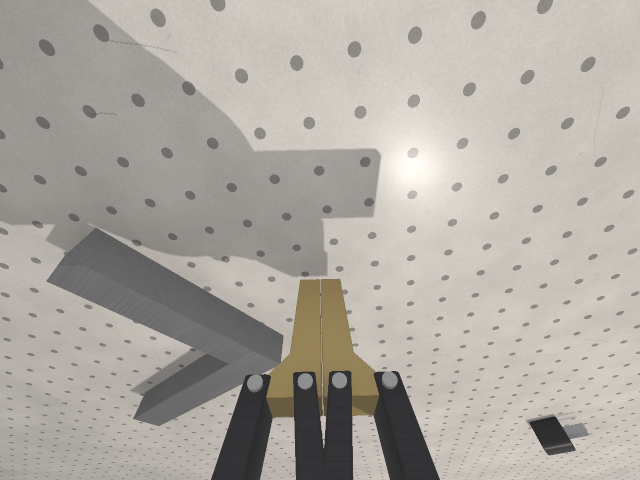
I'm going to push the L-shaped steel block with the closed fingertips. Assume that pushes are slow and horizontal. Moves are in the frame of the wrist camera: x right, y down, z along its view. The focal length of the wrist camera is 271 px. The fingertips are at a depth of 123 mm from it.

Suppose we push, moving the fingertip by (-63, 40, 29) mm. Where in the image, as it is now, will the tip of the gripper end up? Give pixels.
(209, 351)

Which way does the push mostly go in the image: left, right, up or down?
left

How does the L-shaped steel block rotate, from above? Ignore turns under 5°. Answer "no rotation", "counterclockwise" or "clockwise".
no rotation

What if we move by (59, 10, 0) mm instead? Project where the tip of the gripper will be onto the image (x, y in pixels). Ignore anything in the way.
(449, 312)

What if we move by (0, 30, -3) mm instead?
(320, 360)
